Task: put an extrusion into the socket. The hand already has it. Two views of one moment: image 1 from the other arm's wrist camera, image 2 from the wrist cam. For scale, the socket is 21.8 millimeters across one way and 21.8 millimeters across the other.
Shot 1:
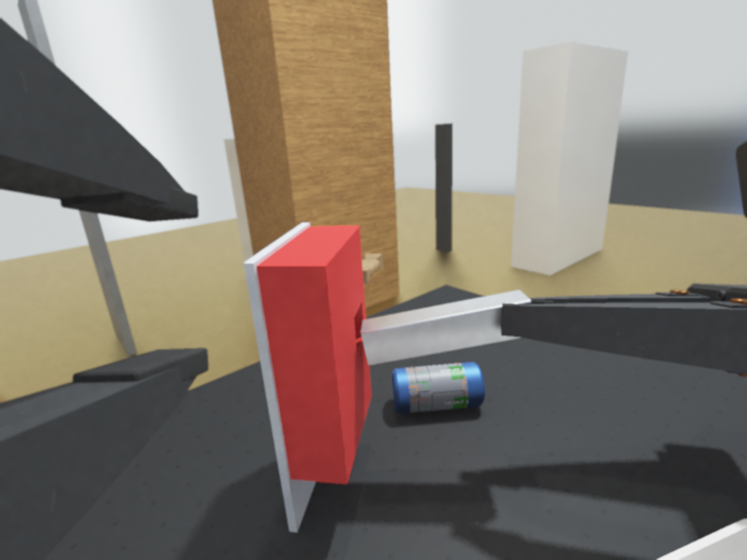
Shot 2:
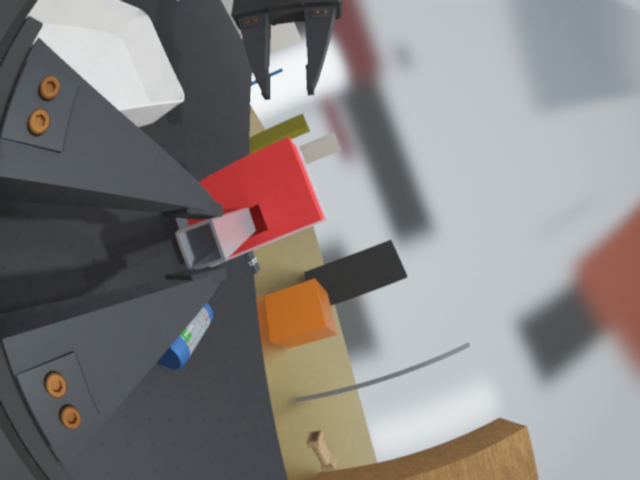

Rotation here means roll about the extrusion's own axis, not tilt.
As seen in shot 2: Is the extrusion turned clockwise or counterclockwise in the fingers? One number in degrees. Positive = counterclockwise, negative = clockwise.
13.9
